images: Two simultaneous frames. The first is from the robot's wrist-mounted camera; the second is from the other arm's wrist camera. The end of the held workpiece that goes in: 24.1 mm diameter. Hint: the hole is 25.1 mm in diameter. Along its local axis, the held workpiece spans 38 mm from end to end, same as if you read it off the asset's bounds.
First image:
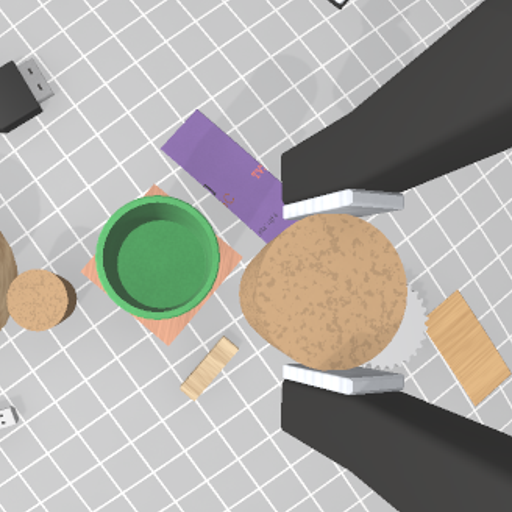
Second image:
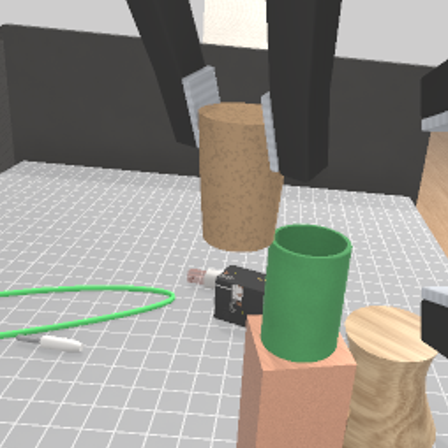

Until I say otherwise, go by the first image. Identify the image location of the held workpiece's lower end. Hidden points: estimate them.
[288, 293]
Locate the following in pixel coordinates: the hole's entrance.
[157, 257]
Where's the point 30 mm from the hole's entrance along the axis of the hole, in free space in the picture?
[152, 248]
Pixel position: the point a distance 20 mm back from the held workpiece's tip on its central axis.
[309, 292]
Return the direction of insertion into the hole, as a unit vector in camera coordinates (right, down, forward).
[0.09, 0.00, 1.00]
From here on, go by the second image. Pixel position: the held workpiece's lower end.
[238, 235]
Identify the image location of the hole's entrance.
[310, 240]
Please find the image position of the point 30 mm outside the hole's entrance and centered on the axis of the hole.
[321, 155]
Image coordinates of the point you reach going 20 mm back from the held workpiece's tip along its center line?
[242, 173]
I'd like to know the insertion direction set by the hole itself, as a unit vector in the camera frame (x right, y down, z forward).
[-0.09, 0.93, 0.36]
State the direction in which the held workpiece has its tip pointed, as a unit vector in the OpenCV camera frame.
[-0.08, 0.92, 0.39]
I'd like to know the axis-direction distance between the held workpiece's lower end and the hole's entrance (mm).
7.5
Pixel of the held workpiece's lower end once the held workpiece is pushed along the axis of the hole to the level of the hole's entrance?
[237, 257]
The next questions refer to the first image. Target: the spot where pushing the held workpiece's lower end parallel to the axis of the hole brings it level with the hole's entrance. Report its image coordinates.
[282, 293]
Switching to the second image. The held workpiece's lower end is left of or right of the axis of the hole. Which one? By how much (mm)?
23.3 mm left
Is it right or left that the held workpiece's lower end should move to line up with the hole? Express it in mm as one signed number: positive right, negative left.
23.3
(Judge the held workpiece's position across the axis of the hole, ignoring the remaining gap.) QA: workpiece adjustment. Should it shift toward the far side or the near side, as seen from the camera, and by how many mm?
Far side, 18.6 mm
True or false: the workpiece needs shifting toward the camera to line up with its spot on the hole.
False
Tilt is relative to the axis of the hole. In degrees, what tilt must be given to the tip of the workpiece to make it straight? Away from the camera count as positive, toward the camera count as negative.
-2°
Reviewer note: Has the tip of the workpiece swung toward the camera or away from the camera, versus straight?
The tip has swung 2° away from the camera.
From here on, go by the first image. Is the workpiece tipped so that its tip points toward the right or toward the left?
Its tip points toward the left.
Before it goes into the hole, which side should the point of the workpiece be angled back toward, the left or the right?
It should be angled back toward the right.
